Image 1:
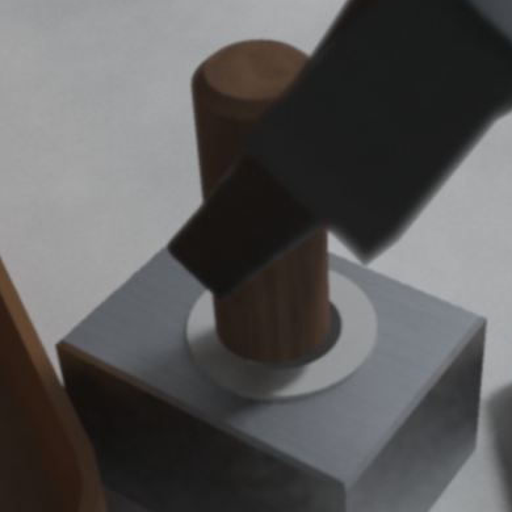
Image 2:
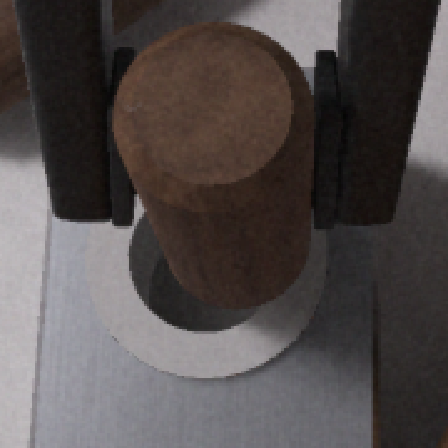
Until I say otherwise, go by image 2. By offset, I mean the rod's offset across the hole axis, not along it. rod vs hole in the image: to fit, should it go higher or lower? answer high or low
low

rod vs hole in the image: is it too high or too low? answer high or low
high

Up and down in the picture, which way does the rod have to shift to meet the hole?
Down

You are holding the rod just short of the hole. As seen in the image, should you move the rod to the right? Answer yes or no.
No

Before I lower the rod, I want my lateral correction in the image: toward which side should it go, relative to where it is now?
The left.
